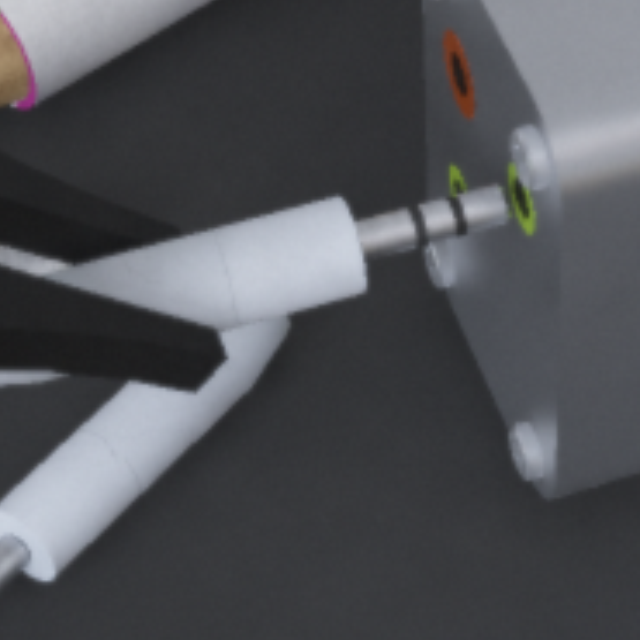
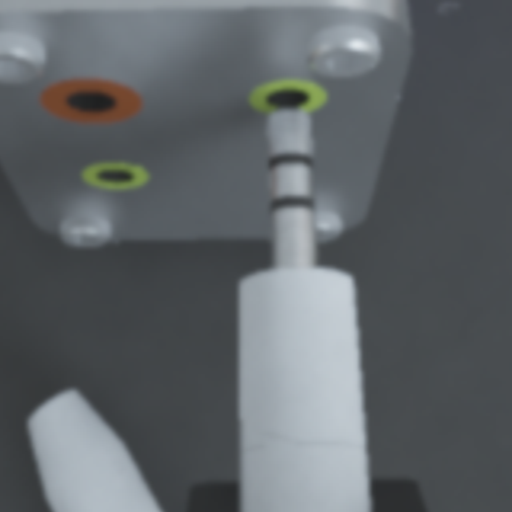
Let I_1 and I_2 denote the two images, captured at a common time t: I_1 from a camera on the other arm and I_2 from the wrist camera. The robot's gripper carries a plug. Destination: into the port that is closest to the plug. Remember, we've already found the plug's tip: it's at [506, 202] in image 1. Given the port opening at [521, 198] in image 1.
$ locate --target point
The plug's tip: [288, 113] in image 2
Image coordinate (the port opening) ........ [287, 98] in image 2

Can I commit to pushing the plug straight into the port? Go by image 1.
Yes. It's lined up and straight, so guide it straight in.

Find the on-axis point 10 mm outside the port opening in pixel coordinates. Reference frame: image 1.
[411, 228]

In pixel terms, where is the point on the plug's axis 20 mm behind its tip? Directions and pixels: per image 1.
[282, 262]

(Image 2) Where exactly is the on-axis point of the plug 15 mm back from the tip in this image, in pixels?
[296, 298]

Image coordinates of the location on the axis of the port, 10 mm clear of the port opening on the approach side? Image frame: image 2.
[292, 214]

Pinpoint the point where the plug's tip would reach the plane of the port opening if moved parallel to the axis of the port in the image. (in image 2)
[287, 97]

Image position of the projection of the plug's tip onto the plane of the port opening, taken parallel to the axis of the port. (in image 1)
[521, 198]
